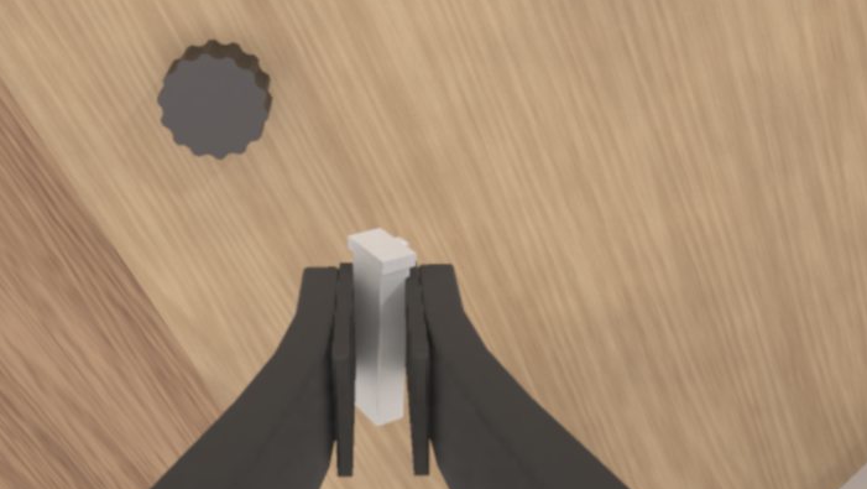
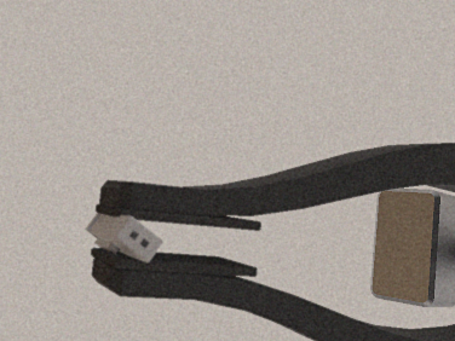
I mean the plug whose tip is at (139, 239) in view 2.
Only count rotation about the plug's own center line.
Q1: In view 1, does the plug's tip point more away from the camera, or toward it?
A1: Away

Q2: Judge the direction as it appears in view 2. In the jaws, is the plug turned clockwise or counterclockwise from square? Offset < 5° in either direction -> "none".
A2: Clockwise

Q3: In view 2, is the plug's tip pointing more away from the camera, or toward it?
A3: Toward

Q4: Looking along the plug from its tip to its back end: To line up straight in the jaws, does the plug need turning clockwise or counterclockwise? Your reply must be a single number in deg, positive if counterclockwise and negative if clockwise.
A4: +32
